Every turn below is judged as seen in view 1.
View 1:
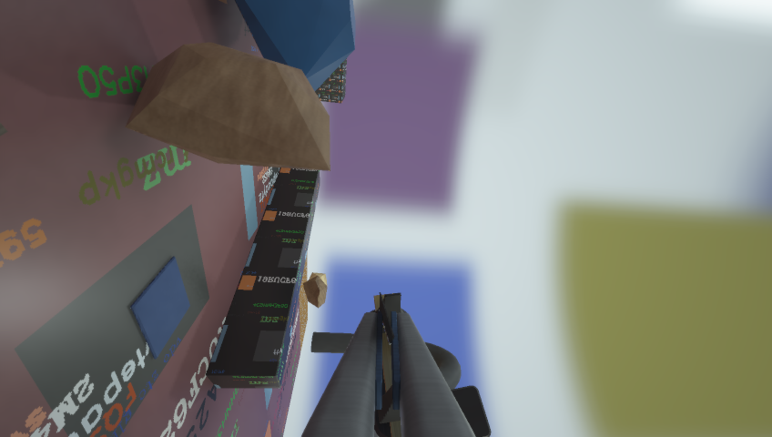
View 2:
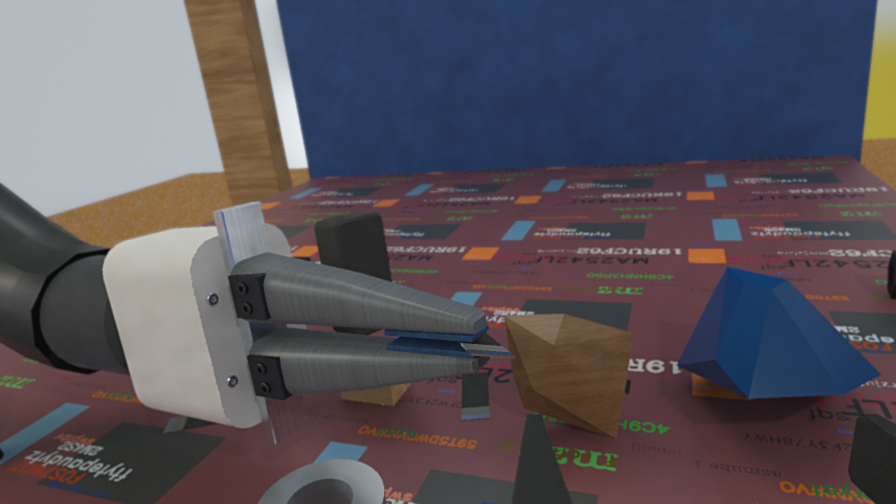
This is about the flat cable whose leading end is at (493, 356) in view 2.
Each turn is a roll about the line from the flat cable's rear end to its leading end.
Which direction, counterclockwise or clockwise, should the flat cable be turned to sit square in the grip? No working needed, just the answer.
clockwise

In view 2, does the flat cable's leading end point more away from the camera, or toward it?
toward

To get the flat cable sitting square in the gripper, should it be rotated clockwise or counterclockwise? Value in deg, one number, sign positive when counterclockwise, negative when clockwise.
-19
